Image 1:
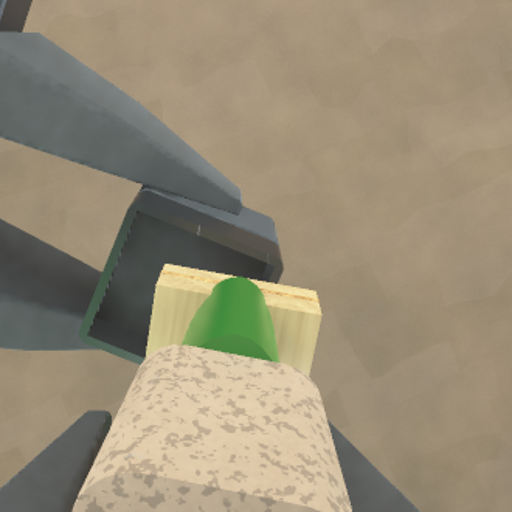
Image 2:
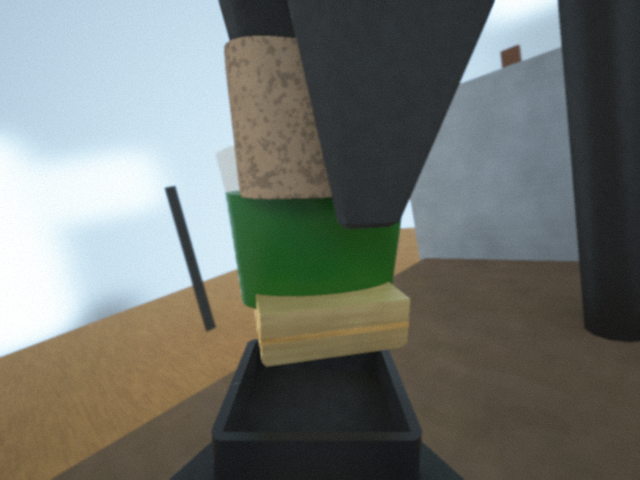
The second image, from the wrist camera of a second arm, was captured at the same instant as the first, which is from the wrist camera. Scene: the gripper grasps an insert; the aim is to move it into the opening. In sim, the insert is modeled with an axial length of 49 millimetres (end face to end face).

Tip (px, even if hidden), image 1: (228, 341)
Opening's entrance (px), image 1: (179, 301)
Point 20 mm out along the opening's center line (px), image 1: (165, 366)
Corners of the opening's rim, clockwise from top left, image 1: (137, 210), (275, 266), (218, 387), (86, 335)
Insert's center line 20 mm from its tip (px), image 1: (220, 418)
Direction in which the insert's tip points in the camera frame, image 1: [0.08, -0.17, 0.98]
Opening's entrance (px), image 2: (316, 377)
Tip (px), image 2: (319, 324)
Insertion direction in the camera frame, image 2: [0.00, 0.98, 0.20]
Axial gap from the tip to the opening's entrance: 6 mm
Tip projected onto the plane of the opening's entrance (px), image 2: (319, 349)
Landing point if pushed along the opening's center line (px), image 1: (228, 325)
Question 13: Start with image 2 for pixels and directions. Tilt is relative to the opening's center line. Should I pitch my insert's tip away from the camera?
No.
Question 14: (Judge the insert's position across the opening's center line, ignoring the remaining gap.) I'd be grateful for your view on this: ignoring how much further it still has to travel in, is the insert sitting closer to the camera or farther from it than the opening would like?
farther
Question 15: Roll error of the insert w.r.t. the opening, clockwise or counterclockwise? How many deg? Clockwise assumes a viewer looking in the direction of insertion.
14° counterclockwise
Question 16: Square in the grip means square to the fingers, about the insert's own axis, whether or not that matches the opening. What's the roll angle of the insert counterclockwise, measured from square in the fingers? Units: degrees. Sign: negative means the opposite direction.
-7
